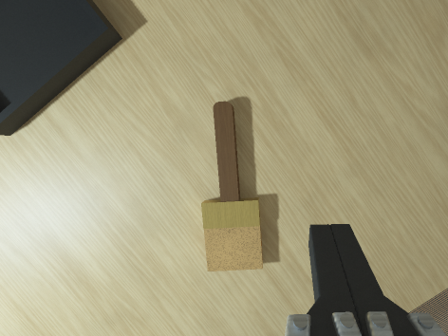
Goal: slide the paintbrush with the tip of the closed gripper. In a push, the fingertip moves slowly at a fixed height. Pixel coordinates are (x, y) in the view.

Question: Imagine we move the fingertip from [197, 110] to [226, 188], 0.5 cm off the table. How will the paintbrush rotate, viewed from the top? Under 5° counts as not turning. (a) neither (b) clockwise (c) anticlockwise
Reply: b
